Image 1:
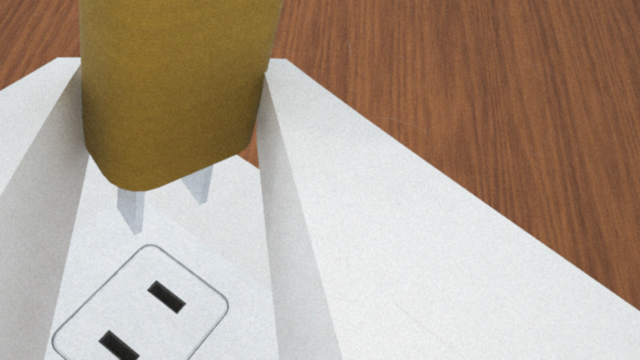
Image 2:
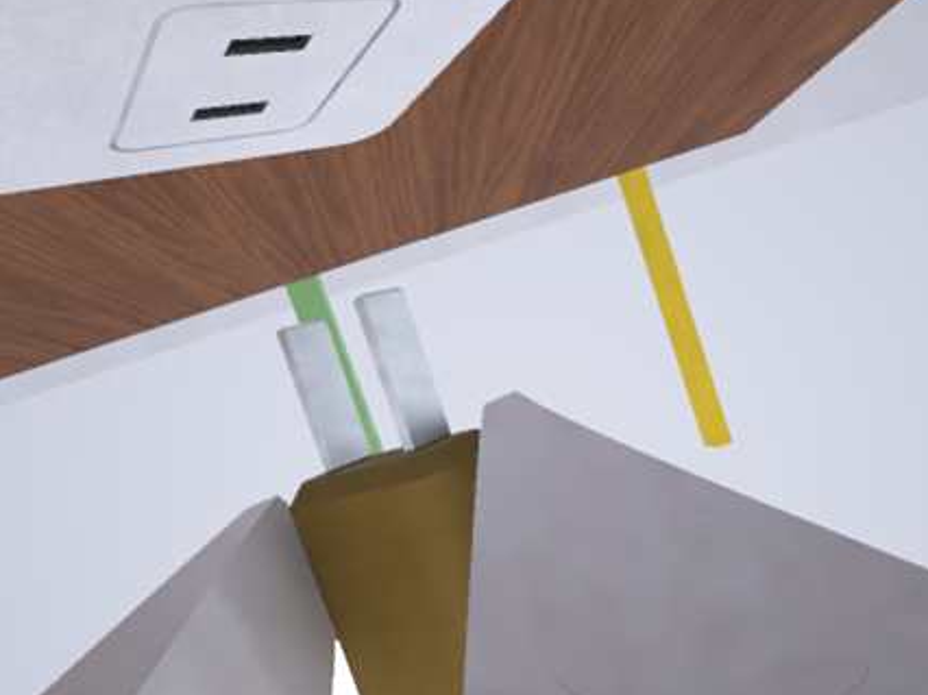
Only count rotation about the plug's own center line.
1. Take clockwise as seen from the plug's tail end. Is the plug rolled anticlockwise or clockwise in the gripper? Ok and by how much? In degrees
Anticlockwise, 32 degrees
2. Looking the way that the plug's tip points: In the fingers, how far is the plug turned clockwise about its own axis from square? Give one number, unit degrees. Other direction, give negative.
-32
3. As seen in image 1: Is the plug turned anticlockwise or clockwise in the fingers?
Anticlockwise
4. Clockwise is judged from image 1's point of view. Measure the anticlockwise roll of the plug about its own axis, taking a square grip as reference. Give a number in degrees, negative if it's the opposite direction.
32
